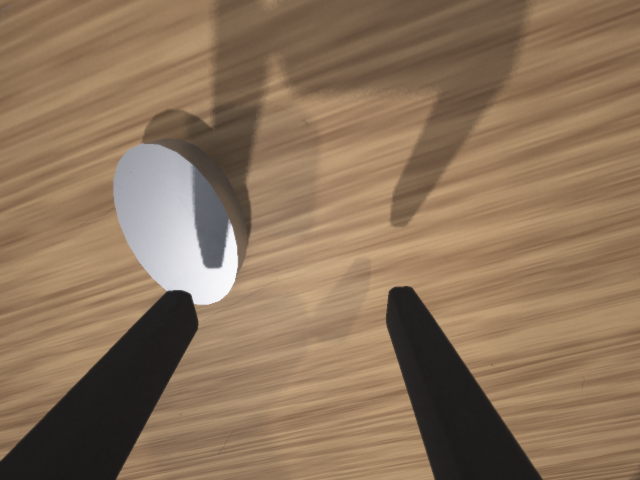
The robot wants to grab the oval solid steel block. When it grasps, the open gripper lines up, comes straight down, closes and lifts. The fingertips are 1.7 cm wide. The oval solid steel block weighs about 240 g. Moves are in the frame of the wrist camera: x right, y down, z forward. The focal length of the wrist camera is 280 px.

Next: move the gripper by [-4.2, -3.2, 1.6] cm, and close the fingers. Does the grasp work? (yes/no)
yes

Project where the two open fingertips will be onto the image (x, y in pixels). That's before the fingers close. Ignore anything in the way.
[105, 214] and [267, 211]
